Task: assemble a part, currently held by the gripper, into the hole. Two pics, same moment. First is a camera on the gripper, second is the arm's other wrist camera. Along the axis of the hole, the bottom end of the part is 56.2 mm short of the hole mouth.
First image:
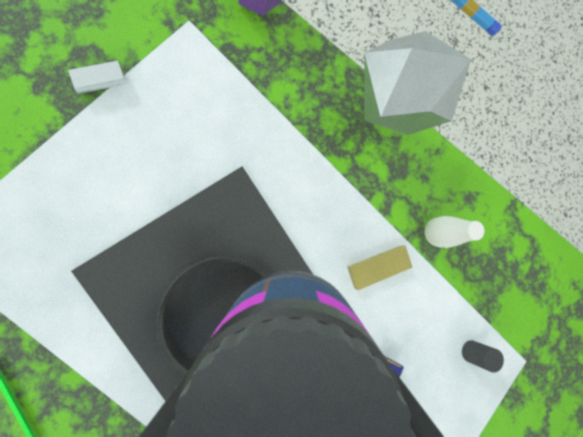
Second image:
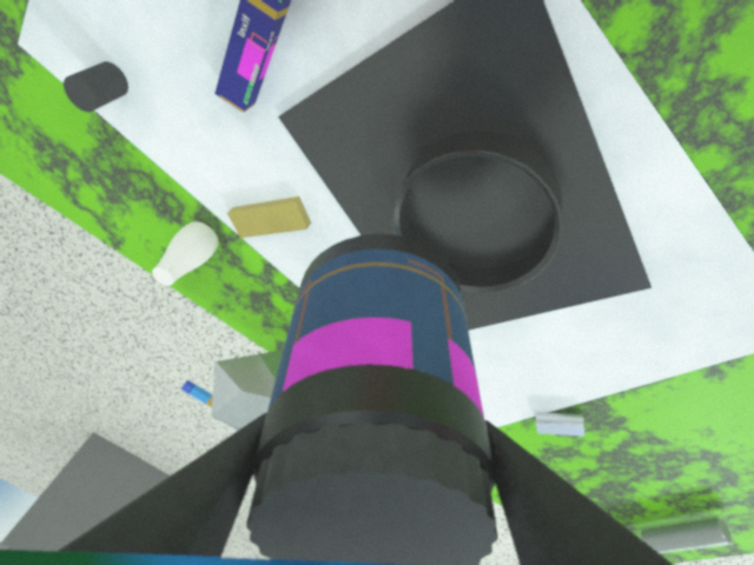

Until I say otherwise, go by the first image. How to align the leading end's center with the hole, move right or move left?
Left
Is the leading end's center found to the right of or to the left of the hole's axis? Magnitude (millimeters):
29.7 mm right
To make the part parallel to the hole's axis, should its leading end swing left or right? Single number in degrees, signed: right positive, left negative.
-14
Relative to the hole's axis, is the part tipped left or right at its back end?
Left
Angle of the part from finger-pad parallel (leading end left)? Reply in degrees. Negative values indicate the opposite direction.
0
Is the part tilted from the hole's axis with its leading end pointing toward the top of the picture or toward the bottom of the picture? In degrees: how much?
3° up
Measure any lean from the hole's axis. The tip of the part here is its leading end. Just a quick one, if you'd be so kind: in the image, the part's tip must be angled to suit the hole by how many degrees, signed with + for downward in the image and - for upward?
+3°
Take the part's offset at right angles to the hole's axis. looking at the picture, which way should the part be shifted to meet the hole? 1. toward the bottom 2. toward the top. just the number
1
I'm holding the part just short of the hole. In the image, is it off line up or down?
up
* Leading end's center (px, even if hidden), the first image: [291, 334]
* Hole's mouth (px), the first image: [223, 320]
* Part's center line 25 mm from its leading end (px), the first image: [291, 352]
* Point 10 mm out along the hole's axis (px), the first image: [224, 323]
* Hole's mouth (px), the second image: [472, 230]
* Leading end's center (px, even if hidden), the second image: [380, 299]
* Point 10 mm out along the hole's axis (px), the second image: [469, 242]
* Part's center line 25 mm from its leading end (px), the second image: [378, 343]
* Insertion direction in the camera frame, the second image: [0.28, -0.63, 0.73]
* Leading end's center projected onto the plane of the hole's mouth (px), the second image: [411, 224]
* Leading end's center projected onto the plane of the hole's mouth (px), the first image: [269, 313]
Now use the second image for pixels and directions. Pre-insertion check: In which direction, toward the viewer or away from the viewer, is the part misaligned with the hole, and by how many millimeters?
Away from the viewer, 7.4 mm
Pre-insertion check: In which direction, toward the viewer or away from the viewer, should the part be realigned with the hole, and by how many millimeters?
Toward the viewer, 7.4 mm
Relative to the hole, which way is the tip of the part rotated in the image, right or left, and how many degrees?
Left, 14 degrees
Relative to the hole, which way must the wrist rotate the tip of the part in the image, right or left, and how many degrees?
Right, 14 degrees
